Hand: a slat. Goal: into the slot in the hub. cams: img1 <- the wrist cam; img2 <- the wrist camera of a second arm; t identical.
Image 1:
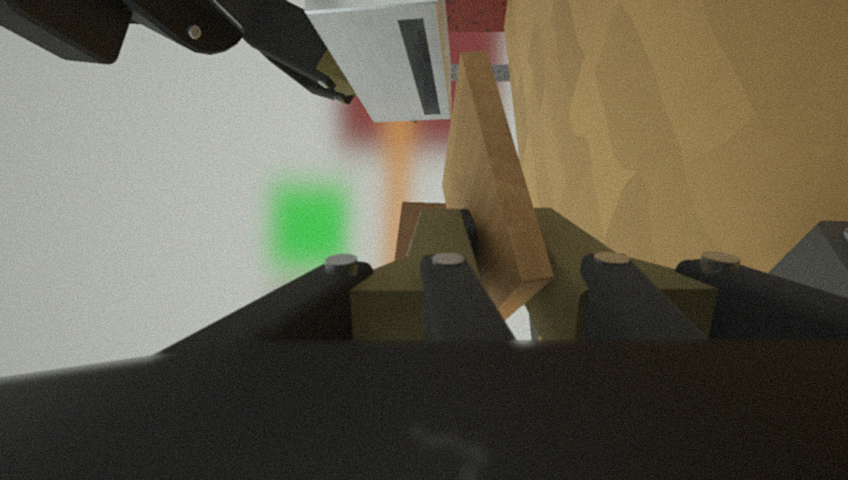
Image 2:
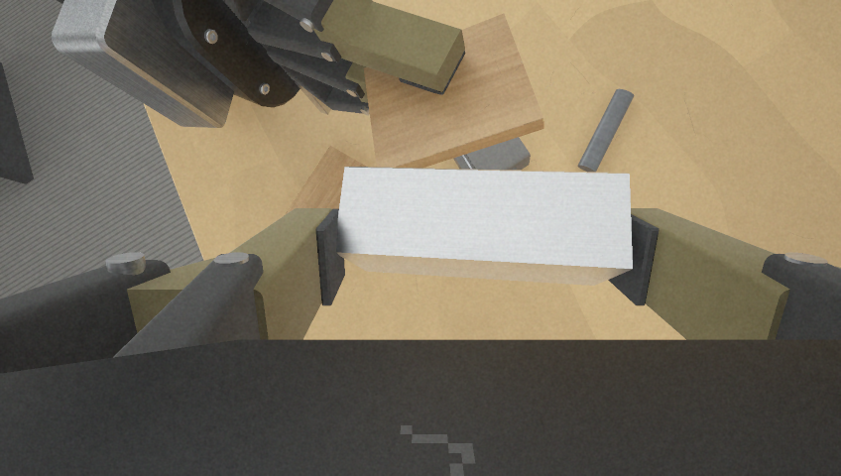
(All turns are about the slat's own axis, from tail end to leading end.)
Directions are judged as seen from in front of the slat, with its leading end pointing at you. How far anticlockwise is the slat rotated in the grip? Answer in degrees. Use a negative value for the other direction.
3

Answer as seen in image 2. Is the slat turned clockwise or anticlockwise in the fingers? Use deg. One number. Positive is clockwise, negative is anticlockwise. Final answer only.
-3

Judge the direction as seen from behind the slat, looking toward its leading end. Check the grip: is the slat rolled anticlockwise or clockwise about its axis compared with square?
Clockwise
